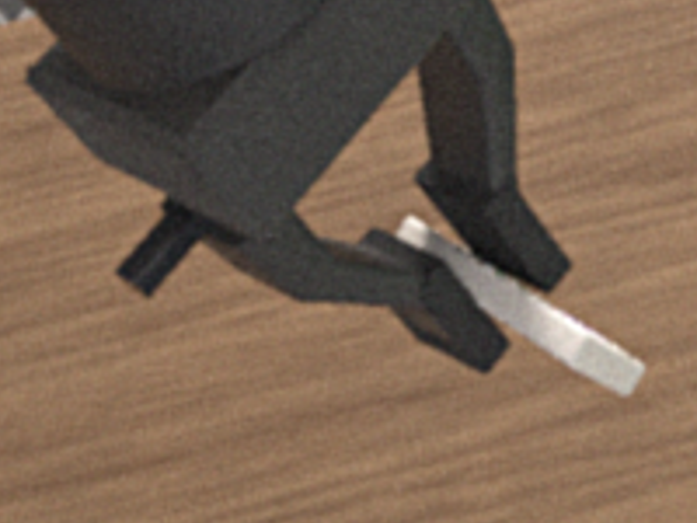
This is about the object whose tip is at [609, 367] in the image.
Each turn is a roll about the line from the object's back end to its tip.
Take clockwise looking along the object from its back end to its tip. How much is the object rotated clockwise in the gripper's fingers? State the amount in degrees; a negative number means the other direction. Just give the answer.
15

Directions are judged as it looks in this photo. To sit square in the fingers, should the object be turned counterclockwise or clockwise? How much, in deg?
clockwise, 15°

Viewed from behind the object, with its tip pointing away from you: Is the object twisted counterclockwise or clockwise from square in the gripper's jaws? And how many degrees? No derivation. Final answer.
clockwise, 15°
